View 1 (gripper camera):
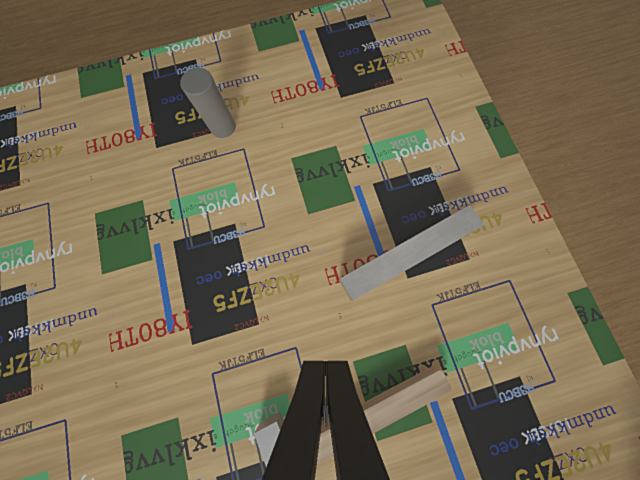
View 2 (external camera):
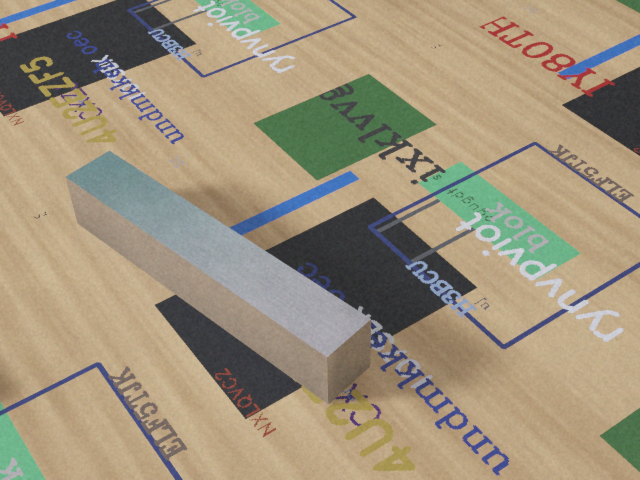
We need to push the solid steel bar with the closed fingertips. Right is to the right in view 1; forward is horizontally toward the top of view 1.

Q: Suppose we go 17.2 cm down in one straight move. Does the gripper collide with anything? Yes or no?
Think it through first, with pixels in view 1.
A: Path of the gripper's tip: [325, 370] to [325, 330]
Height above the table: 15.0 cm to -2.2 cm
After 14.8 cm, a finger hits the table at [324, 337].
Answer: Yes
